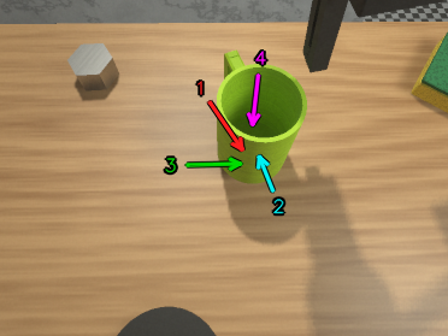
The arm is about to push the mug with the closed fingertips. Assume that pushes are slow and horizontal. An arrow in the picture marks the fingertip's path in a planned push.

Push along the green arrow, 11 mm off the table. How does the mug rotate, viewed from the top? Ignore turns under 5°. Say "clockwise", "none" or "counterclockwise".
counterclockwise
